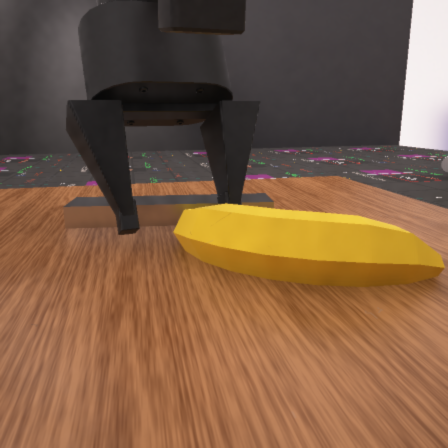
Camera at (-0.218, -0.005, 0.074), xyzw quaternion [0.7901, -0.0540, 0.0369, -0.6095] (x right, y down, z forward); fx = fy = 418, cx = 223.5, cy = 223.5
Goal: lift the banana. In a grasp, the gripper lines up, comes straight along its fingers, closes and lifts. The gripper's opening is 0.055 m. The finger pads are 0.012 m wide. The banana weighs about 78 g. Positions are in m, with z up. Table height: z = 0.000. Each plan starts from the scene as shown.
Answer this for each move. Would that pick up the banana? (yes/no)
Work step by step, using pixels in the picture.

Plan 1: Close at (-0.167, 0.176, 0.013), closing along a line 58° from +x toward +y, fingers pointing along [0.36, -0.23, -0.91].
Open fingertips: (262, 266) and (297, 232)
Their height above the table: 0.013 m
Way in: clear.
The fingers overlap it by 0.021 m from their tips.
Width at the pads: 0.033 m
Once gripped, the pads press on it head-on.
Weight: about 78 g
Center of mass: (281, 242)
The pads can hold that.
Answer: yes

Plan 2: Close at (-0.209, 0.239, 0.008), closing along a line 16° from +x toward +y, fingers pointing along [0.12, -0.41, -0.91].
Open fingertips: (140, 232) and (227, 221)
Their height above the table: 0.008 m
Way in: clear.
The fingers overlap it by 0.003 m from their tips.
They meet a corner or a slope.
That's too steep for friction to hold.
Answer: no

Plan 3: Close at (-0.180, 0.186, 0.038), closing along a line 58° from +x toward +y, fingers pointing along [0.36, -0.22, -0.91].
Open fingertips: (226, 202) and (268, 182)
Their height above the table: 0.038 m
Way in: clear.
Between the pads: nothing. They close 0.007 m short of it.
Answer: no
